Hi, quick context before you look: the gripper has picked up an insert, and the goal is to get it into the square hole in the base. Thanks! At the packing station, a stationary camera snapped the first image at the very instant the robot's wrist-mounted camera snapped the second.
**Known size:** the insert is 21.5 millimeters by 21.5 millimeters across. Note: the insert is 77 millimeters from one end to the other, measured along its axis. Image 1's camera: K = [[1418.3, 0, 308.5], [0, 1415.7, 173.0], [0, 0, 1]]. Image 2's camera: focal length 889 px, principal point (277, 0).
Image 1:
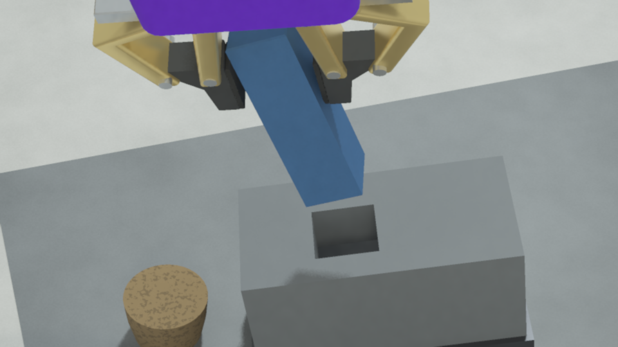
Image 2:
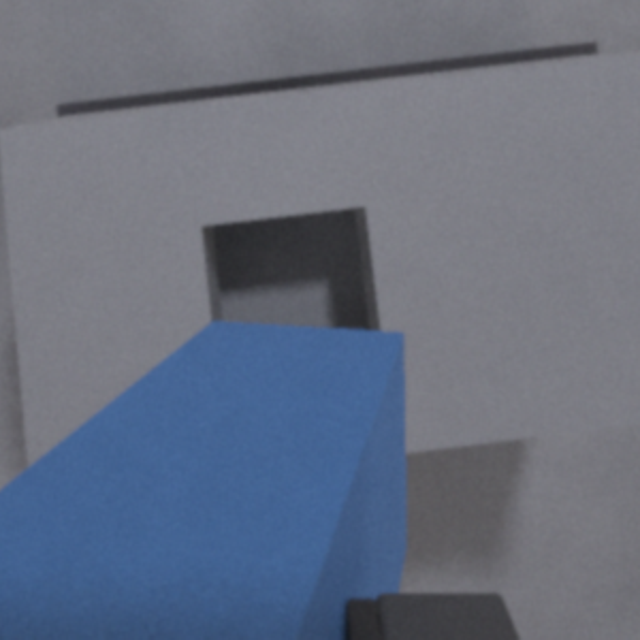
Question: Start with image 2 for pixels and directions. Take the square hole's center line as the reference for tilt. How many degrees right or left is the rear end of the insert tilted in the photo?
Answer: 13° left.

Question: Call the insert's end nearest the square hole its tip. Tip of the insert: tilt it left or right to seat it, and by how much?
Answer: Left by 13°

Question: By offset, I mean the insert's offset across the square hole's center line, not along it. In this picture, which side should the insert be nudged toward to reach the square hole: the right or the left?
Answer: It should be nudged toward the left.

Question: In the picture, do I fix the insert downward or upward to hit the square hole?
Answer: Fix it upward in the picture.

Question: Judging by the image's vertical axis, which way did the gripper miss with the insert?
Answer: Down

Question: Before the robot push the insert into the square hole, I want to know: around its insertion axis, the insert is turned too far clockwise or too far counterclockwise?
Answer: Too far clockwise

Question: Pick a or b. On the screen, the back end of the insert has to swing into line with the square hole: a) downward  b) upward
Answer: a

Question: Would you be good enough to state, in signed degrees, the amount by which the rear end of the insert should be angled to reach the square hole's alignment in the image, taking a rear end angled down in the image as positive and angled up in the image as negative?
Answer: +2°
